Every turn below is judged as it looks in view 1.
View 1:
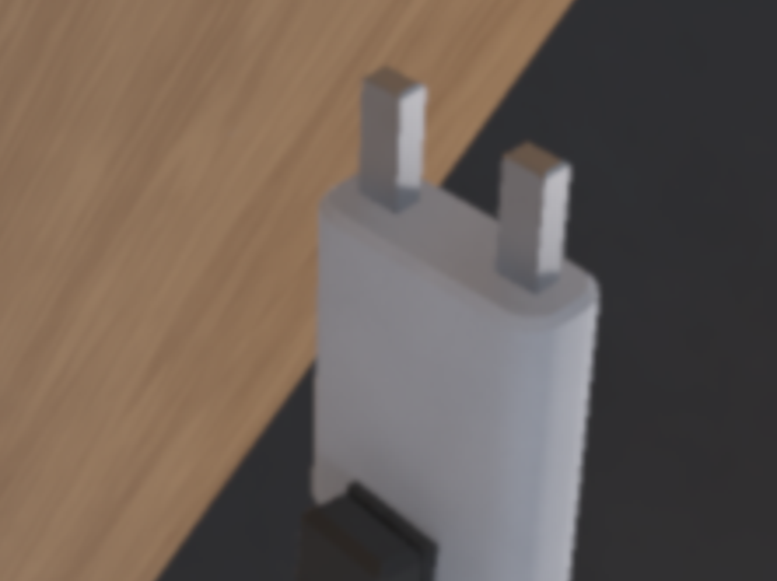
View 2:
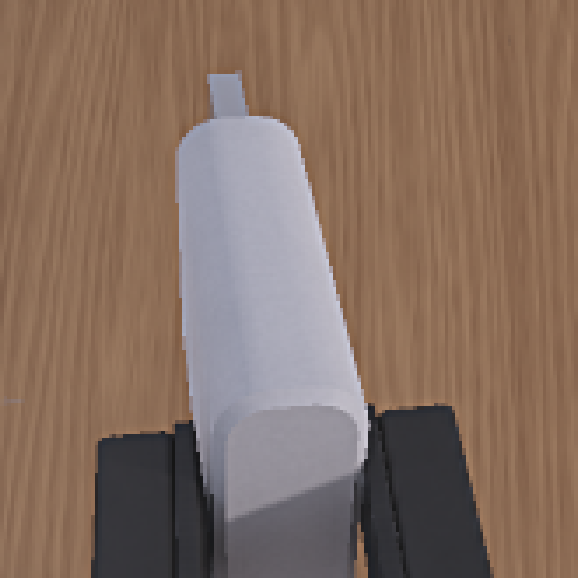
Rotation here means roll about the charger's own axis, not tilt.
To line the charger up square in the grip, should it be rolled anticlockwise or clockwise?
clockwise
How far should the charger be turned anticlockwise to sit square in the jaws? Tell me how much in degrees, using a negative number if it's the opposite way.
-5
